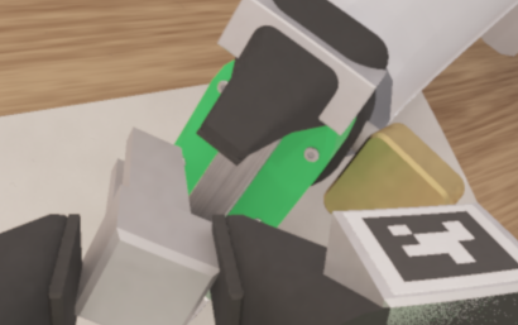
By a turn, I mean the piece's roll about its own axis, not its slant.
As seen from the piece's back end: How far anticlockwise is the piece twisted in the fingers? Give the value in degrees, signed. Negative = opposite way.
-25

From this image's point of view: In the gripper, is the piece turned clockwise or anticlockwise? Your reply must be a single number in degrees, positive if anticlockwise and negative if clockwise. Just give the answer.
-25
